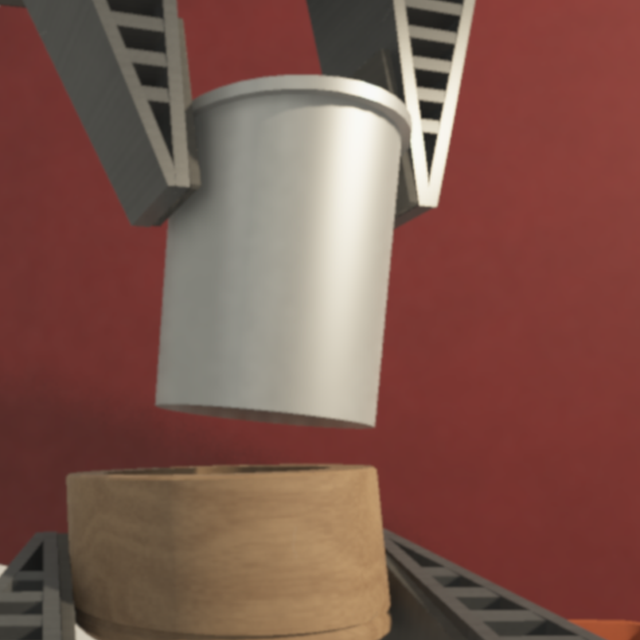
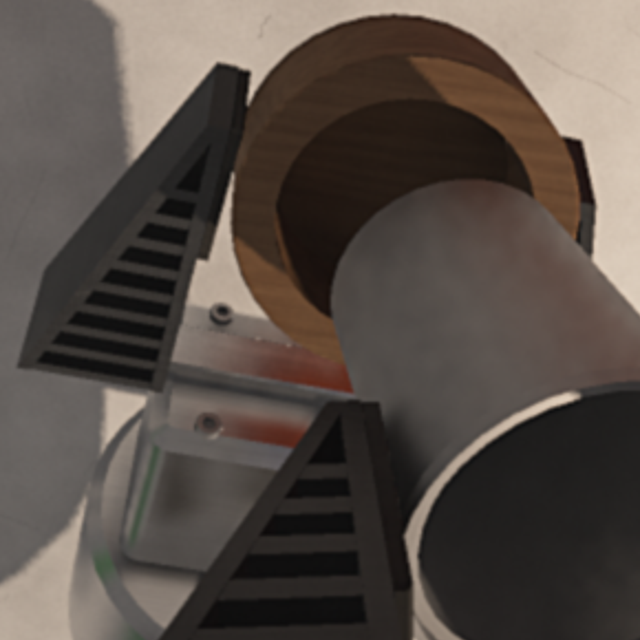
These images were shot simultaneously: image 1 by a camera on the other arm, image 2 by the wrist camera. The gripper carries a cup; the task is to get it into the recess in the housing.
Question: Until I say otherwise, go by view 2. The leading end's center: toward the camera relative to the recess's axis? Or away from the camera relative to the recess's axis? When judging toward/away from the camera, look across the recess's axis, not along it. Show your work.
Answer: View 2: leading end at [452, 290], recess at [405, 223]
View 1: leading end at [259, 416], recess at [212, 470]
Let g be the gap along the axis, d the offset away from view 2's camera, and s the offset to the right in view 2
s ≈ 3.5 mm
In view 2 it looks 10.5 mm out along the axis: 0.43 g + 0.9 d - 0.02 s = 10.5
In view 1 it looks 8.3 mm out along the axis: 1.0 g - 0.02 d + 0.02 s = 8.3
Solving: g = 8.4 mm, d = 7.7 mm
Answer: away
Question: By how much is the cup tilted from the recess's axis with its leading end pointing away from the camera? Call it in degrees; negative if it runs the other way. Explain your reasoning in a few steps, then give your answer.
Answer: If it were straight, the cup would be seen about 29° from end-on
It's seen about 36° from end-on
Its tail end leans 36 - 29 = 7° away from the camera, so its leading end points toward the camera
Answer: -7
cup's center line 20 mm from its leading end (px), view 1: [269, 295]
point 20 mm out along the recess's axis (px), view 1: [205, 351]
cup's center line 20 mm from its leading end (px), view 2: [501, 378]
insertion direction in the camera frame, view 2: [-0.02, -0.35, 0.94]
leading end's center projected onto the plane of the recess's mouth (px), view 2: [443, 262]
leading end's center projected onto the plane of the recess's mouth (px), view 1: [263, 469]
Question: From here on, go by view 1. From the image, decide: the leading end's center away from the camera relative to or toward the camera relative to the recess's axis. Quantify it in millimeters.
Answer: 2.7 mm toward
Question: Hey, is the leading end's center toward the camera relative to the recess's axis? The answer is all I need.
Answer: yes
